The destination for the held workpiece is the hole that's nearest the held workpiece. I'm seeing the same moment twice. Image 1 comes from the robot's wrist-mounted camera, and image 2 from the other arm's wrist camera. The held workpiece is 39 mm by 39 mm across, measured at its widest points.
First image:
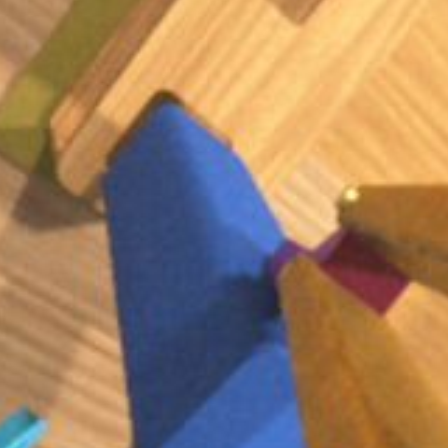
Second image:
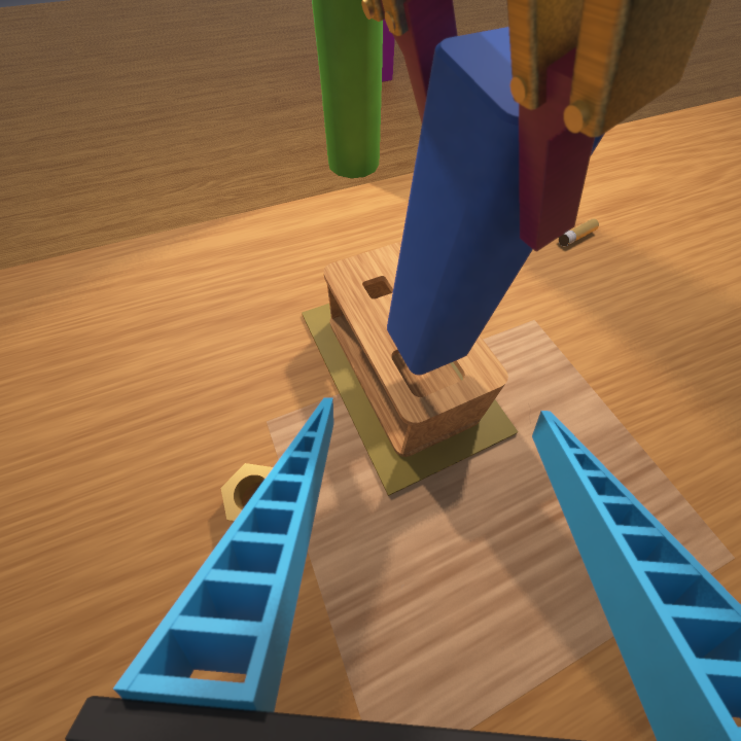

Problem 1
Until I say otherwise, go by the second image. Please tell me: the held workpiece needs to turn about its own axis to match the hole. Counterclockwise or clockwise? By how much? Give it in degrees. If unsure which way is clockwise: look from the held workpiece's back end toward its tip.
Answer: 0°
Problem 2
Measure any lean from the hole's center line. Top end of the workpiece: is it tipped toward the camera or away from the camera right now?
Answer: toward
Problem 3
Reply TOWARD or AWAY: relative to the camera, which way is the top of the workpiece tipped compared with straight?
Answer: TOWARD
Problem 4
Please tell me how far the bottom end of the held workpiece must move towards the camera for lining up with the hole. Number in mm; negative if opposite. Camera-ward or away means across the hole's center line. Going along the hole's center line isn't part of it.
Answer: -4.5
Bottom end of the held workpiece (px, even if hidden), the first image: (173, 173)
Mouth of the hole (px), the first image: (169, 155)
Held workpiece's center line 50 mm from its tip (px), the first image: (195, 239)
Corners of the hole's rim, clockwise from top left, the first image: (161, 82), (238, 145), (177, 221), (98, 165)
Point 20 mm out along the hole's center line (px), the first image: (180, 170)
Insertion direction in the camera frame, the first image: [-0.29, -0.47, 0.83]
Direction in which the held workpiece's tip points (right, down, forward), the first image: [-0.22, -0.54, 0.81]
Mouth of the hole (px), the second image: (427, 365)
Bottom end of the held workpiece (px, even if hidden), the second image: (427, 339)
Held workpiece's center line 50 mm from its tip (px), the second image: (447, 285)
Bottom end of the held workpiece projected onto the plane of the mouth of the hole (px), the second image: (419, 368)
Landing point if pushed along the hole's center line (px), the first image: (156, 146)
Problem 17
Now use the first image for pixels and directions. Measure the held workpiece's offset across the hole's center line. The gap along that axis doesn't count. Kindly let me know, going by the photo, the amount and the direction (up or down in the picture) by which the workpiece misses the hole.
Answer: Up, 3.9 mm
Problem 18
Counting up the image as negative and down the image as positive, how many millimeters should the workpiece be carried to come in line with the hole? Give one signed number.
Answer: +3.9 mm
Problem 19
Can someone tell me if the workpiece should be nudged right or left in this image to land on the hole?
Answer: It should be nudged right.
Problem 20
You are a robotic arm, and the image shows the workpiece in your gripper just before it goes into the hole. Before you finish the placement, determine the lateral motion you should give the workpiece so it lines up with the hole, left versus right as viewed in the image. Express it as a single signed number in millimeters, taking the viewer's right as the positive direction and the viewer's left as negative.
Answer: +5.0 mm
